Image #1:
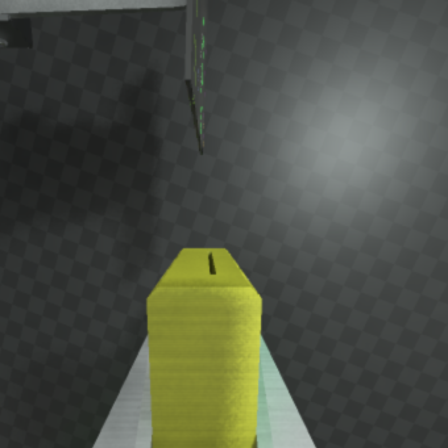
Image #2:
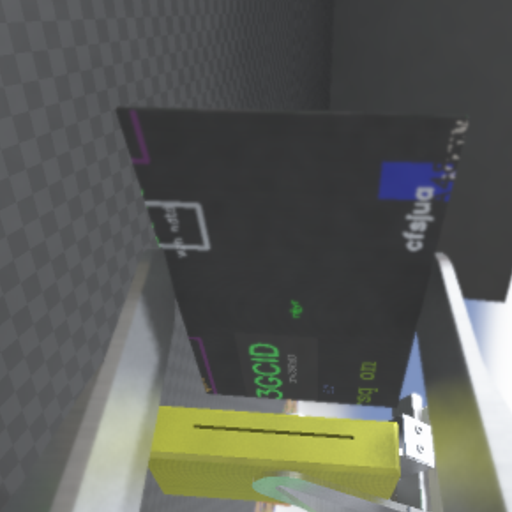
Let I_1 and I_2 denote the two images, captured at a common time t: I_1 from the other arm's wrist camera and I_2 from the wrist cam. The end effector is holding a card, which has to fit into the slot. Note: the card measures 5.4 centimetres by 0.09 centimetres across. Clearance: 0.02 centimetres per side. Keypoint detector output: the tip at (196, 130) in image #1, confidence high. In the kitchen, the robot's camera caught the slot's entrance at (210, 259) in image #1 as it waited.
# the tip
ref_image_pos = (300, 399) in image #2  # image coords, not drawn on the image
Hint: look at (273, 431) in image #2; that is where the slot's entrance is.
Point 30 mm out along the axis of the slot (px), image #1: (211, 139)
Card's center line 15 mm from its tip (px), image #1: (198, 55)
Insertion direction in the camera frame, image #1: [0.00, 0.97, 0.26]
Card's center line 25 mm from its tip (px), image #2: (298, 347)
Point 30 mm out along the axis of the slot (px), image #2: (270, 387)
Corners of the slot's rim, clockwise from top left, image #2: (195, 424), (351, 435), (351, 439), (195, 428)
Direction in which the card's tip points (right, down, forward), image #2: [0.02, 0.66, 0.75]
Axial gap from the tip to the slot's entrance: 30.3 mm
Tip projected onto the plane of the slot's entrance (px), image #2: (298, 443)
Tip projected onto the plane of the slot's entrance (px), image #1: (197, 263)

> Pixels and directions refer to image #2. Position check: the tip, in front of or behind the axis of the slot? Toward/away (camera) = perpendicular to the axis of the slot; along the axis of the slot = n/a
In front

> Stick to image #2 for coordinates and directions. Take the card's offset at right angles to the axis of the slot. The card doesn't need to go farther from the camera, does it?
Yes, it does.

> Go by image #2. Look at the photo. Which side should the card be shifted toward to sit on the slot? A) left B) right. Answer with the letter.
A

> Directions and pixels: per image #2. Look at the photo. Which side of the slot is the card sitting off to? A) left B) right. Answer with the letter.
B

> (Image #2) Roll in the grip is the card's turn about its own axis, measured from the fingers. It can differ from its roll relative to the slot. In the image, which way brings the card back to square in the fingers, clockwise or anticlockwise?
anticlockwise

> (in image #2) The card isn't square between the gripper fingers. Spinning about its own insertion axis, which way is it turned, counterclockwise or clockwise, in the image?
clockwise

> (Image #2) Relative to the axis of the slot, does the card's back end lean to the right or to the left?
Left

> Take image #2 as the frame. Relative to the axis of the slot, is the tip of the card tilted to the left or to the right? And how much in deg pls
Right, 2°

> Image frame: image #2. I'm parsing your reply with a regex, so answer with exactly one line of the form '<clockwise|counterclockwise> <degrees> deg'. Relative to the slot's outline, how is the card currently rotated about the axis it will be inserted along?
clockwise 2 deg

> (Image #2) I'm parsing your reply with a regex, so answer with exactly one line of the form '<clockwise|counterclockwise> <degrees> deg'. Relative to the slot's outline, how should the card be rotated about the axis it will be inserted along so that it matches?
counterclockwise 2 deg

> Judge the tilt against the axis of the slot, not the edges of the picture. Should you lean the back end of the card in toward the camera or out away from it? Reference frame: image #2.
toward

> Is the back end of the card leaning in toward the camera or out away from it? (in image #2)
away
